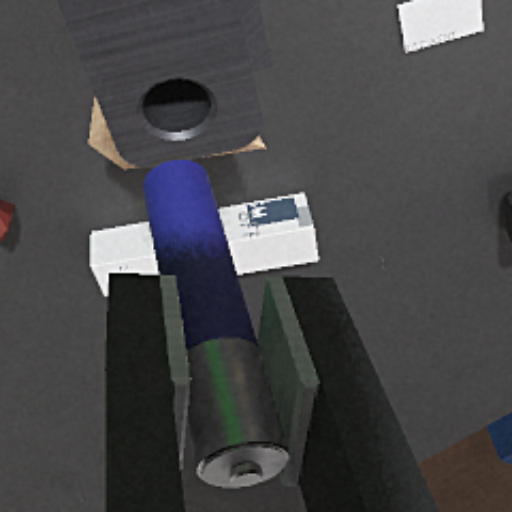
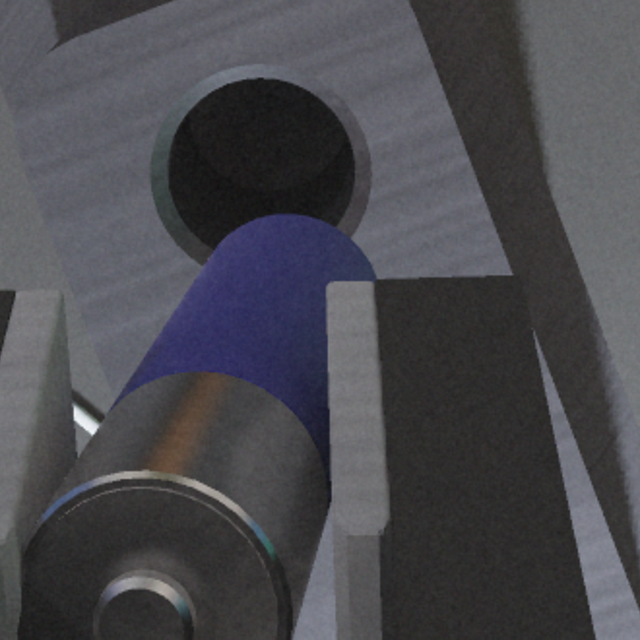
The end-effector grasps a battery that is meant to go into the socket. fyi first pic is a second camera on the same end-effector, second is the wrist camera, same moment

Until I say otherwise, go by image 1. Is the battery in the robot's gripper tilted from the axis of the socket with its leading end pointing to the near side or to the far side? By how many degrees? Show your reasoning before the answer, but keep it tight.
Leading end at [175, 182]
30 mm back along its center line: [216, 354]
If it were straight, that would be at [192, 354]
The difference has a component of 2.7 px to the far side
At about 4.46 px/mm, that's 2.7 / 4.46 = 0.6 mm
Its rear end leans asin(0.6 / 30) = 1° that way, so its leading end points to the near side
So: Near side, 1°
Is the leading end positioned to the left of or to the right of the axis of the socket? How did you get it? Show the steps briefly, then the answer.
Leading end at [175, 182], socket at [176, 110]
Gap along the axis ≈ 21.5 mm
Pushed straight in, it lands at [166, 96]
Its miss has a component of 8.6 px left
Scale that way ≈ 5.53 px/mm
Offset = 8.6 / 5.53 = 1.6 mm
So: Left
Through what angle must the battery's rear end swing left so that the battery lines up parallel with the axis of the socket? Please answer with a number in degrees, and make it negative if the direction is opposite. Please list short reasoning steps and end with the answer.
Leading end at [175, 182]
30 mm back along its center line: [216, 354]
If it were straight, that would be at [192, 354]
The difference has a component of 24.7 px right
At about 8.03 px/mm, that's 24.7 / 8.03 = 3.1 mm
Its rear end leans asin(3.1 / 30) = 6° that way, so its leading end points left
So: 6
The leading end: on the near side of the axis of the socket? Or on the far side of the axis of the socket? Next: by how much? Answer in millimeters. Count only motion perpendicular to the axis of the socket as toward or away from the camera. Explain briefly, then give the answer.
Leading end at [175, 182], socket at [176, 110]
Gap along the axis ≈ 21.5 mm
Pushed straight in, it lands at [166, 96]
Its miss has a component of 14.9 px to the near side
Scale that way ≈ 4.25 px/mm
Offset = 14.9 / 4.25 = 3.5 mm
So: Near side, 3.5 mm
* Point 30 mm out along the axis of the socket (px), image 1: [191, 237]
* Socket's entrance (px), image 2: [260, 174]
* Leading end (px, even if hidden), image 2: [290, 303]
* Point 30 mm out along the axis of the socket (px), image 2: [245, 287]
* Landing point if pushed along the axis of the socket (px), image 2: [294, 220]
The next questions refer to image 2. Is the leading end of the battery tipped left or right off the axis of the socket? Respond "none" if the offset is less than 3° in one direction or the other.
Right
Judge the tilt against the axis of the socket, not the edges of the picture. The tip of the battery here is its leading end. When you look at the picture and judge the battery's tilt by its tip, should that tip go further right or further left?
The tip should go further left.
